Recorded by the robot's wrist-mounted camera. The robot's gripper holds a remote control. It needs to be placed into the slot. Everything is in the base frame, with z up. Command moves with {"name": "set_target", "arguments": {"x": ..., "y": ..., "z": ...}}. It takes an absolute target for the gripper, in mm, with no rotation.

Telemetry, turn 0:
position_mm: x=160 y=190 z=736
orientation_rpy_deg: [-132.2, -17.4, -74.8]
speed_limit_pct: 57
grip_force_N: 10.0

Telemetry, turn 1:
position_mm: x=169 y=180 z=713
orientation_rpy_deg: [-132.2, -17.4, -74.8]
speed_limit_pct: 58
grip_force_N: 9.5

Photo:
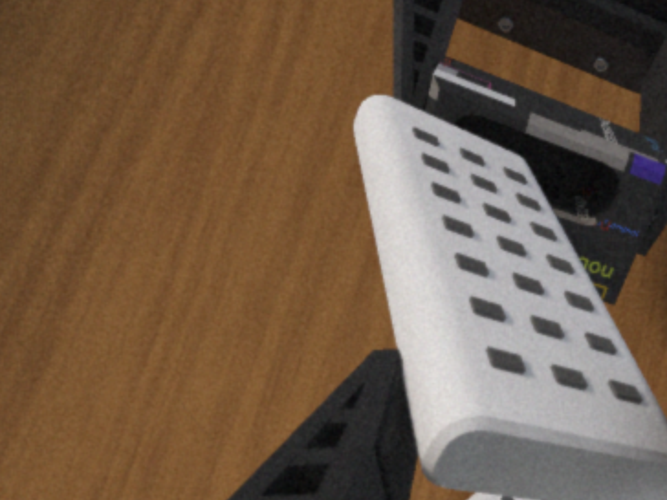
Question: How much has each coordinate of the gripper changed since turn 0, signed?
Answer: x=9 y=-10 z=-23
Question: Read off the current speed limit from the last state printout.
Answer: 58%
